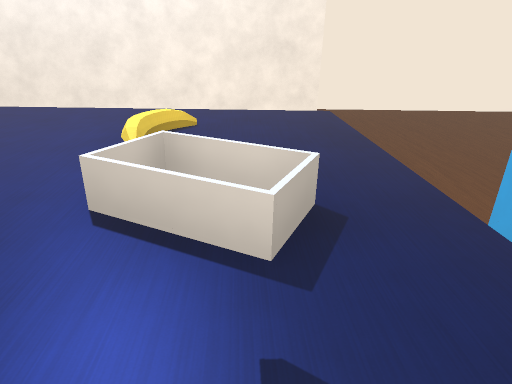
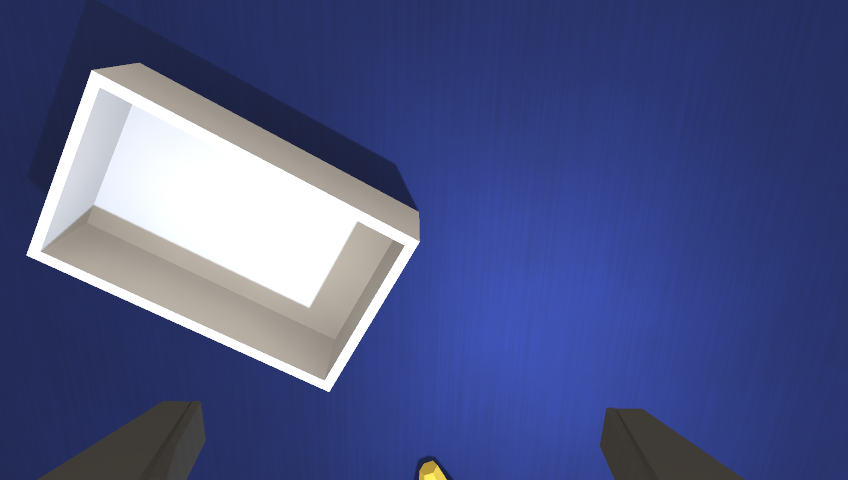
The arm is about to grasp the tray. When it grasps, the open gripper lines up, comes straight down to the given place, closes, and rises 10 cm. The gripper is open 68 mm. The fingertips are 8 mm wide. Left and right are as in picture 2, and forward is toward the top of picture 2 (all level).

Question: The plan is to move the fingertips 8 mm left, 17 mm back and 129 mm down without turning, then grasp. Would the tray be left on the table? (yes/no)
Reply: no
